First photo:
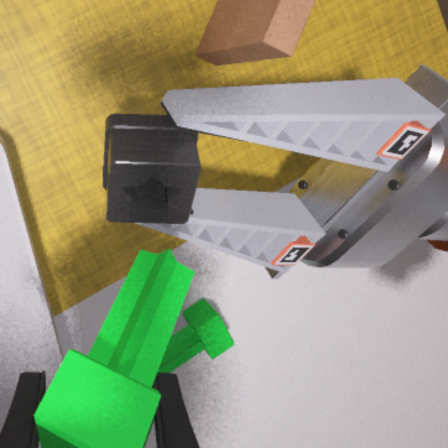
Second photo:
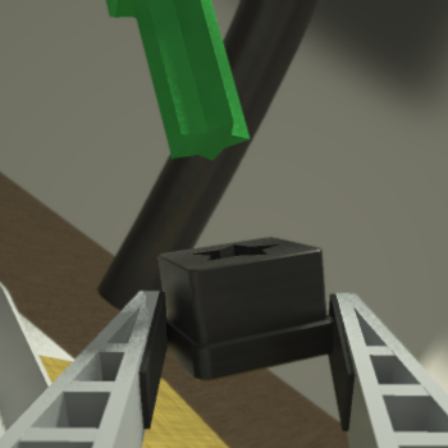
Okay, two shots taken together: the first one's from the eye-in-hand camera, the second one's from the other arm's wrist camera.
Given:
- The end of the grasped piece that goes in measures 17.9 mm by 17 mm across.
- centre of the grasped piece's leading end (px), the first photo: (166, 265)
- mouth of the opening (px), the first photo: (151, 195)
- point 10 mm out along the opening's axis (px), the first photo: (153, 218)
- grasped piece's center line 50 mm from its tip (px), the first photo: (95, 428)
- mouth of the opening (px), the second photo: (235, 251)
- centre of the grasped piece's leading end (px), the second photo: (210, 143)
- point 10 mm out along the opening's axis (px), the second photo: (231, 208)
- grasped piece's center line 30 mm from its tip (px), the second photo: (177, 22)
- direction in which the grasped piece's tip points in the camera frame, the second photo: [0.25, 0.95, -0.17]
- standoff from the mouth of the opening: 24.9 mm
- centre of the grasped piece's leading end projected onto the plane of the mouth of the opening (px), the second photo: (222, 256)
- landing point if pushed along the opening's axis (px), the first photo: (159, 204)

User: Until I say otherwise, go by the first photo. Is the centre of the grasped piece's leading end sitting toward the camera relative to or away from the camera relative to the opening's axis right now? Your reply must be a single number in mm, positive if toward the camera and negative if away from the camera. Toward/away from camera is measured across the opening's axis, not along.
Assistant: -5.0

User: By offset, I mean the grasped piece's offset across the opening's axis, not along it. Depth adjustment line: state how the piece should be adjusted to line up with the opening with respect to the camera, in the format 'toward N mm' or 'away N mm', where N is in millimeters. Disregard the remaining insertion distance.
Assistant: toward 5.0 mm

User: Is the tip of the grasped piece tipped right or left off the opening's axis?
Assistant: right

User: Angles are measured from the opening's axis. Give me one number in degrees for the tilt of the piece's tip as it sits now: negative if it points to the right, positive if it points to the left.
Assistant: -25°

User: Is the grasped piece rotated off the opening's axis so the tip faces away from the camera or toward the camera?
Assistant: away

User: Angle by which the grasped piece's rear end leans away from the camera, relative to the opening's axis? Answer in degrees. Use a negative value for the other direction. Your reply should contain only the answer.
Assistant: -4

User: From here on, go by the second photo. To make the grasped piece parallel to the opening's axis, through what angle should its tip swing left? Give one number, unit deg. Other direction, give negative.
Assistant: 8

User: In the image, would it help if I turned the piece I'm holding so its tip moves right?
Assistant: No
